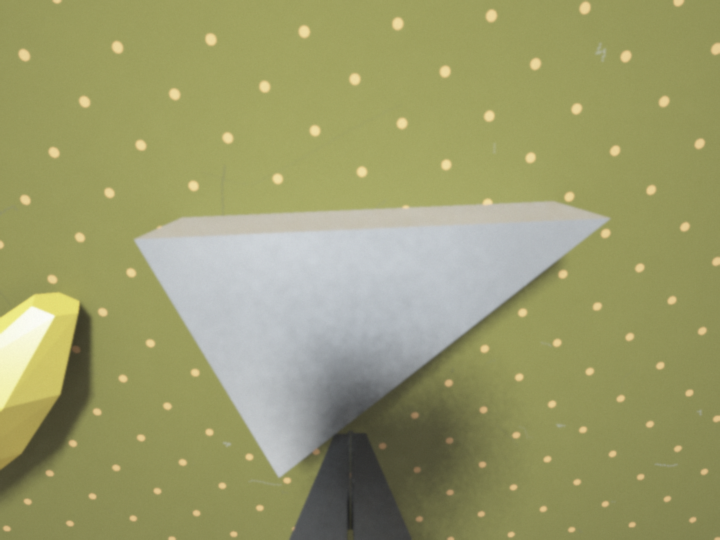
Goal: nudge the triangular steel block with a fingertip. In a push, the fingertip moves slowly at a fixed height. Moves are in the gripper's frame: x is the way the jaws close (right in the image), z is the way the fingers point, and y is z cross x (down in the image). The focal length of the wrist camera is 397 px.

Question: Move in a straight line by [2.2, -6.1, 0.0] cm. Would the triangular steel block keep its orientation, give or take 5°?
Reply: No
